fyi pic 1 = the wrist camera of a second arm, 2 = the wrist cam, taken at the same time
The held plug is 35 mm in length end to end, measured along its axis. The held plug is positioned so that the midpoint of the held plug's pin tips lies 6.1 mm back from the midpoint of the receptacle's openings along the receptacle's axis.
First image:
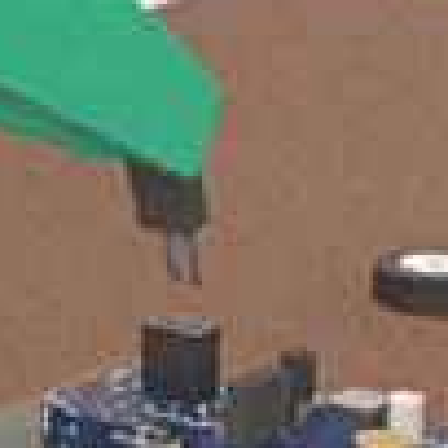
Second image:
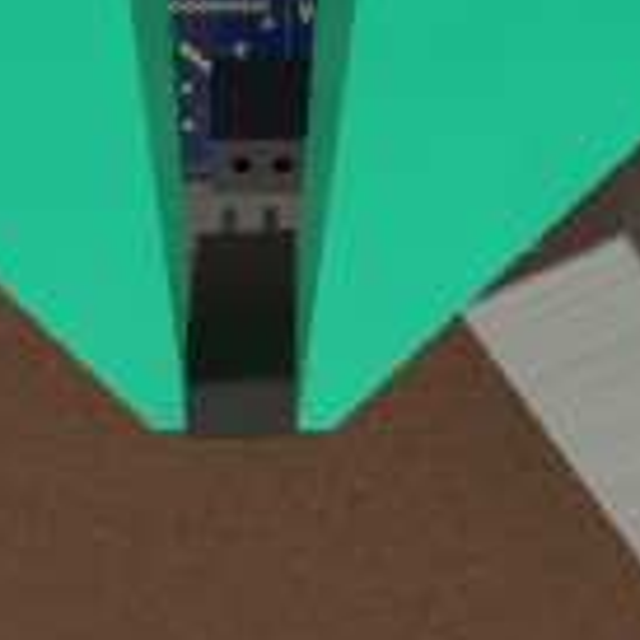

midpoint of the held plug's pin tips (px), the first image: (186, 282)
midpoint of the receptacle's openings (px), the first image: (181, 324)
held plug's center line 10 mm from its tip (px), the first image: (173, 217)
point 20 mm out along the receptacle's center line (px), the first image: (183, 175)
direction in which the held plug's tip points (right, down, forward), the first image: [0.14, 0.76, 0.64]
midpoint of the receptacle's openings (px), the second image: (262, 167)
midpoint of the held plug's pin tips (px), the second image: (250, 213)
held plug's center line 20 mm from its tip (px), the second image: (244, 317)
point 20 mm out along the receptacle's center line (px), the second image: (263, 342)
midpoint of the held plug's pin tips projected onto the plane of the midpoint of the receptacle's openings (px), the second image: (250, 162)
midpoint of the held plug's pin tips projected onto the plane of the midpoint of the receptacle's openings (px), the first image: (185, 326)

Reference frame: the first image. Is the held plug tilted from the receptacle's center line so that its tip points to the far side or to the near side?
far side

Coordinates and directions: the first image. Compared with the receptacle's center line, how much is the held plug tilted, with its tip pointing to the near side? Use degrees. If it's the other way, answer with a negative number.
-18

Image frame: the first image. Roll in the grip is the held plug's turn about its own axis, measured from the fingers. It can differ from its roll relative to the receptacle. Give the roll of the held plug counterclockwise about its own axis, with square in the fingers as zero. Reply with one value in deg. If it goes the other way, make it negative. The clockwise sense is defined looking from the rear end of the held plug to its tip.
+3

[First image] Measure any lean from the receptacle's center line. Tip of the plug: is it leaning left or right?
Right.

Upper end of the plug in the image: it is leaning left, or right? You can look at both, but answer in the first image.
left

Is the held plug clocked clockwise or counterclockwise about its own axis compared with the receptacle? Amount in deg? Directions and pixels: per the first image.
3 deg counterclockwise

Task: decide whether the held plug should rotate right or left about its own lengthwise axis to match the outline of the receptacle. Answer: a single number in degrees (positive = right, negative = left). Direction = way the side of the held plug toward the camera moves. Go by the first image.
-3

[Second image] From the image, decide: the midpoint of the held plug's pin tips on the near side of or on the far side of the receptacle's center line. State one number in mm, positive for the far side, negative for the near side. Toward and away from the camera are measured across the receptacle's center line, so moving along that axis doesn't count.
-1

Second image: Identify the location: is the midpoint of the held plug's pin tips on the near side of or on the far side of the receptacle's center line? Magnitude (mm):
1 mm to the near side

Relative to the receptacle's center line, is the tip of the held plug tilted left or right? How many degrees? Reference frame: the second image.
1 deg right

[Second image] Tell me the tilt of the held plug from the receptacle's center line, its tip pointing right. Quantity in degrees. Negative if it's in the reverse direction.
+1
